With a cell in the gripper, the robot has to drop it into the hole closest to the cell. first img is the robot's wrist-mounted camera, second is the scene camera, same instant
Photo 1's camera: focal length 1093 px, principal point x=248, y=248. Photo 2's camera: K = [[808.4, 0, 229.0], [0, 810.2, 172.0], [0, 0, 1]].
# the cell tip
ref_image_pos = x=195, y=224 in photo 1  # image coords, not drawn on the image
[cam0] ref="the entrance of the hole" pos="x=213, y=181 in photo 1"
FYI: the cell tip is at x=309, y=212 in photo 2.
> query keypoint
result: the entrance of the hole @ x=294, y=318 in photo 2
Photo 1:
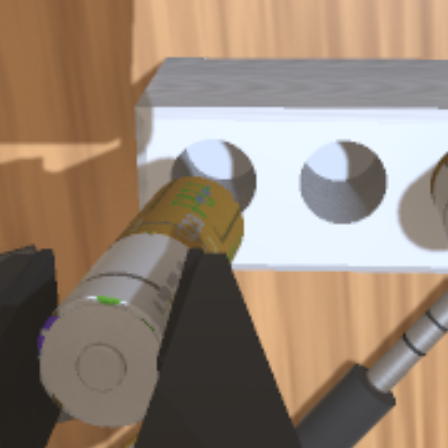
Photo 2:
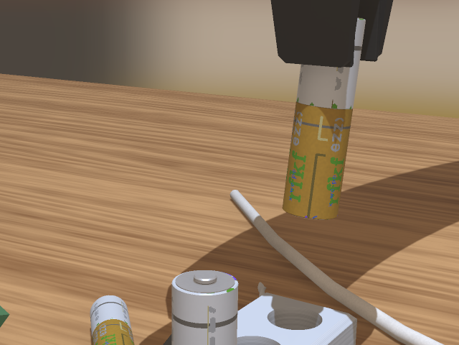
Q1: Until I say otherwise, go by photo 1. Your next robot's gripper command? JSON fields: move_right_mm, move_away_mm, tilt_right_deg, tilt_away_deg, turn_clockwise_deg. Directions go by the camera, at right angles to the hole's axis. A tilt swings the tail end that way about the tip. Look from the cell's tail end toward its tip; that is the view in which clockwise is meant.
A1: {"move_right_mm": 0.9, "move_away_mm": 2.8, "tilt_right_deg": 6, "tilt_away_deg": 2, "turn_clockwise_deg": 0}
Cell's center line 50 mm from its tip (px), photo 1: x=103, y=364
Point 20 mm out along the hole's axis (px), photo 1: x=202, y=220
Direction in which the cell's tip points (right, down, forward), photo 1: [0.14, -0.30, 0.94]
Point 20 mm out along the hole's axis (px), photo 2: x=297, y=247
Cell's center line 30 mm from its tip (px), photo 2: x=325, y=96
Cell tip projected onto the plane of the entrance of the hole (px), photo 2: x=304, y=320
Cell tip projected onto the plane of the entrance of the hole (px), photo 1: x=212, y=164
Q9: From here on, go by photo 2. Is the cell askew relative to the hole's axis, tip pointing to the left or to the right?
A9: Left
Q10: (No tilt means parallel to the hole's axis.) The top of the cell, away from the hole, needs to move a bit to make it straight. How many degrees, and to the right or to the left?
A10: 5° to the left
